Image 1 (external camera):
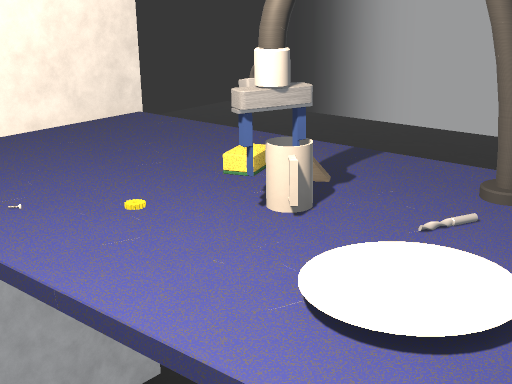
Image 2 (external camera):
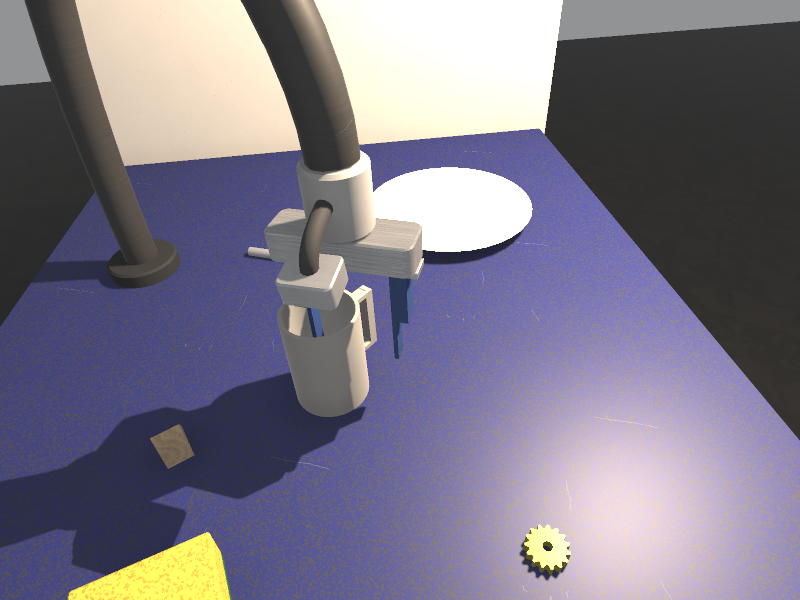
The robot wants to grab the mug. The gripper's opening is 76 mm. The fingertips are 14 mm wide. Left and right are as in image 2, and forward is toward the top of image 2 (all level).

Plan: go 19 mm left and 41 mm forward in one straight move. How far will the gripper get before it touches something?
About 10 mm
